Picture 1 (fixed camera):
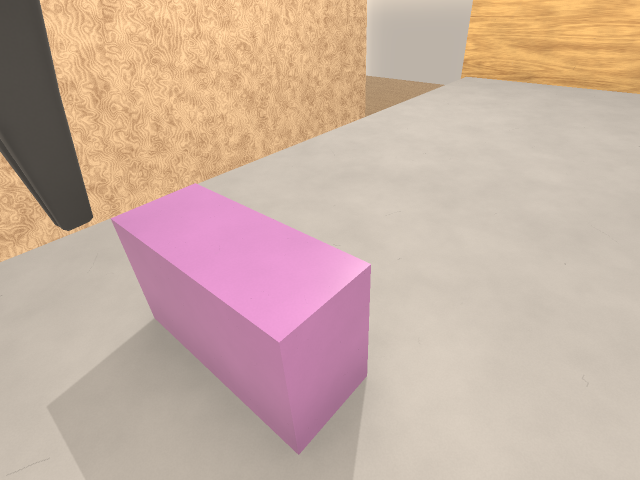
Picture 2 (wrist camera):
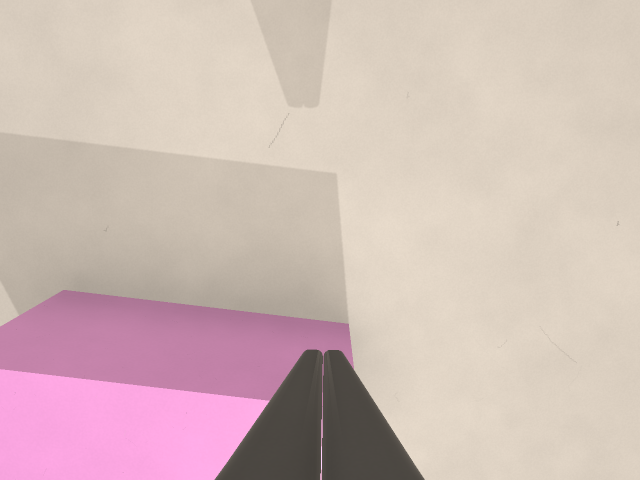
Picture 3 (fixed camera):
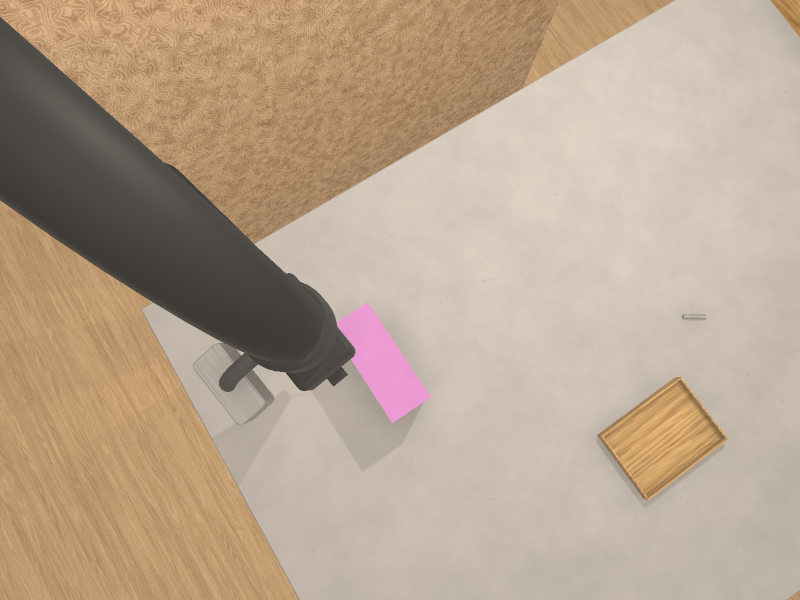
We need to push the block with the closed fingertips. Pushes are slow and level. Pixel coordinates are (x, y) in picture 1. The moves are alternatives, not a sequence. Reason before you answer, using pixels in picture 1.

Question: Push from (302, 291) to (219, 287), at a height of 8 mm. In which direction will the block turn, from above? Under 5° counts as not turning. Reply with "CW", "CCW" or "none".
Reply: Center of mass: (238, 297)
Looking along the push, its line passes 39 mm right of the center of mass.
Pushing on the right turns it counterclockwise.
Answer: CCW

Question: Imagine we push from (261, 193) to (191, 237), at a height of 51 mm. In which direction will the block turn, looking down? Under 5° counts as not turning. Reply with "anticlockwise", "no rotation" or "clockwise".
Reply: Center of mass: (238, 297)
Looking along the push, its line passes 51 mm right of the center of mass.
Pushing on the right turns it counterclockwise.
Answer: anticlockwise

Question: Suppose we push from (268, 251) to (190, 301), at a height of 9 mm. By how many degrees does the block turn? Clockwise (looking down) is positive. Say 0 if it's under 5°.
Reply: Center of mass: (238, 297)
Looking along the push, its line passes 51 mm right of the center of mass.
Pushing on the right turns it counterclockwise.
Answer: -31

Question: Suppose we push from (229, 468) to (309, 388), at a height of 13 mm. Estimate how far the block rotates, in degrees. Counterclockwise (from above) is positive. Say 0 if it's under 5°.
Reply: Center of mass: (238, 297)
Looking along the push, its line passes 54 mm right of the center of mass.
Pushing on the right turns it counterclockwise.
Answer: 23

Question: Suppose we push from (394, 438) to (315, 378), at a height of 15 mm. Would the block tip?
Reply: Center of mass: (238, 297)
The push is 15 mm up, and the edge of the base is 66 mm past the center of mass.
Tipping takes table friction over about 4.4, and most tables have less.
Answer: No.

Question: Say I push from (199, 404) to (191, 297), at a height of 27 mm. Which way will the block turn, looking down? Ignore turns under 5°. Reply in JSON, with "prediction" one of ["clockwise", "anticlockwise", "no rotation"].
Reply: Center of mass: (238, 297)
Looking along the push, its line passes 26 mm left of the center of mass.
Pushing on the left turns it clockwise.
Answer: {"prediction": "clockwise"}
